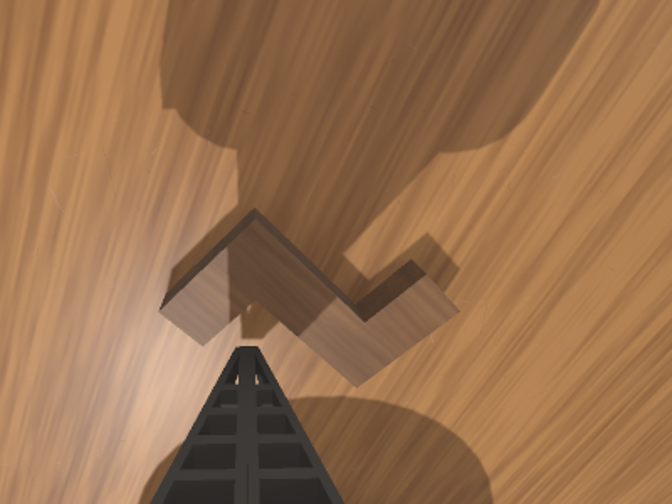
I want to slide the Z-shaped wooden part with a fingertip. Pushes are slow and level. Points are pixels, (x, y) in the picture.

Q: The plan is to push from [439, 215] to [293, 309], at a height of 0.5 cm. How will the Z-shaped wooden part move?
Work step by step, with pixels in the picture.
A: In the picture, it goes mostly left.
The center of mass is at [308, 302].
The push's line passes through the center of mass.
Pushing left, through the center of mass, slides it with almost no turn.
Answer: It slides along with almost no turn.
